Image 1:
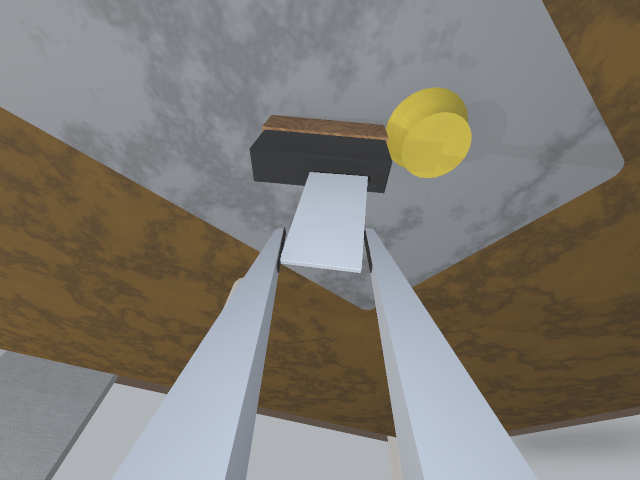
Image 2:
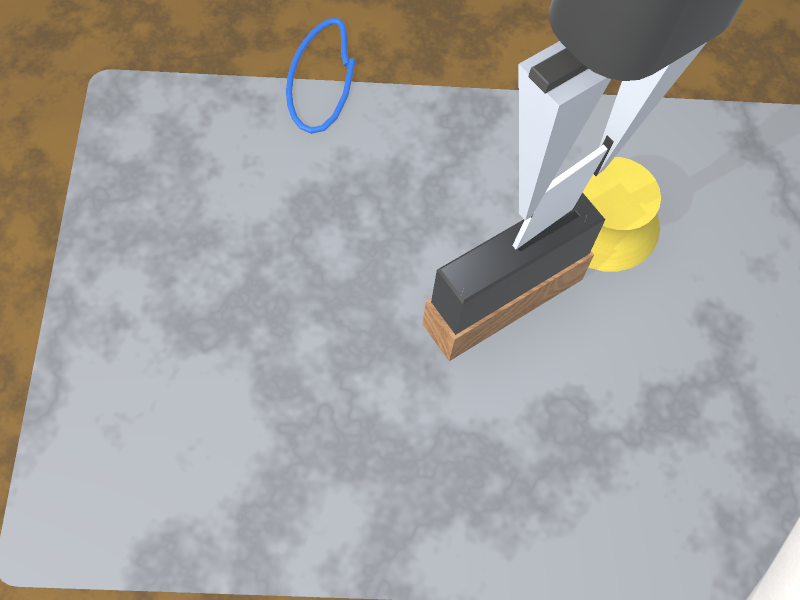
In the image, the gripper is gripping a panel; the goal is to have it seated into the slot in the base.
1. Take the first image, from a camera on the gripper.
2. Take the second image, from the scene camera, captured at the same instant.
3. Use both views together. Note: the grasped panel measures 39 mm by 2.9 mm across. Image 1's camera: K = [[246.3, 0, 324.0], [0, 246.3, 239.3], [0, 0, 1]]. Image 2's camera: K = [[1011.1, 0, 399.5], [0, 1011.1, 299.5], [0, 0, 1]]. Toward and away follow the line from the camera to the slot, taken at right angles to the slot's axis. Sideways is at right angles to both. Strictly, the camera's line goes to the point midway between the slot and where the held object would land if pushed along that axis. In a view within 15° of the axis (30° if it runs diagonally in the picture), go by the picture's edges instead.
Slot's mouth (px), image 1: x=342, y=176
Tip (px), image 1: x=338, y=175
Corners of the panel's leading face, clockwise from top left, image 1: x=309, y=171, x=367, y=176, x=367, y=180, x=310, y=175
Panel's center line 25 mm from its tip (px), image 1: x=333, y=199
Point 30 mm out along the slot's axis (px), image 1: x=341, y=200
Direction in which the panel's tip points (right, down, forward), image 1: [0.15, -0.74, 0.66]
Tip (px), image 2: x=542, y=227
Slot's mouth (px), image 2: x=548, y=230
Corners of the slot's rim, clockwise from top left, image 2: x=515, y=245, x=575, y=210, x=579, y=216, x=520, y=251
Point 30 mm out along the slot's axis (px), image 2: x=558, y=201
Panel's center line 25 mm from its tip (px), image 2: x=552, y=209
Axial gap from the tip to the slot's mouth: 3.2 mm
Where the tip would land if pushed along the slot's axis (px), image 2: x=541, y=230
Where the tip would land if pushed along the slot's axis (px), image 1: x=338, y=173
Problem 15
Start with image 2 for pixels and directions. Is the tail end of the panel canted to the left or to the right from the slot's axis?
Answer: Right
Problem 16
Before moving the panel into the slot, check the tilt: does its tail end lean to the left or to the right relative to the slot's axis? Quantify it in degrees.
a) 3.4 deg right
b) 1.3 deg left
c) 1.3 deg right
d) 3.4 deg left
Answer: a
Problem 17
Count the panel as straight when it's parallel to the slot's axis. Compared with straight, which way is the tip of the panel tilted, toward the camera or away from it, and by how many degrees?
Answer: Away from the camera, 7.8°
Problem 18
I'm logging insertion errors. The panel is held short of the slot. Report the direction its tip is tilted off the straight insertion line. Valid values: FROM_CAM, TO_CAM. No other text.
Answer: FROM_CAM
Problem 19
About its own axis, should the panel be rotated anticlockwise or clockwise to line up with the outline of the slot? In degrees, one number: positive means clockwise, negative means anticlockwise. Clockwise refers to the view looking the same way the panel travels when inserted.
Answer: 3.6
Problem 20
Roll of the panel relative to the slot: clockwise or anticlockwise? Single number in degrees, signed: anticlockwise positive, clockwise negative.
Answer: 3.6
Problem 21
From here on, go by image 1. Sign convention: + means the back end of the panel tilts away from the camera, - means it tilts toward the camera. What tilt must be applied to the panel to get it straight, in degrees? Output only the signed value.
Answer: -7.0
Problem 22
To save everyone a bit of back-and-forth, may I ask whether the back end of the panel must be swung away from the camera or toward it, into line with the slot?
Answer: Toward
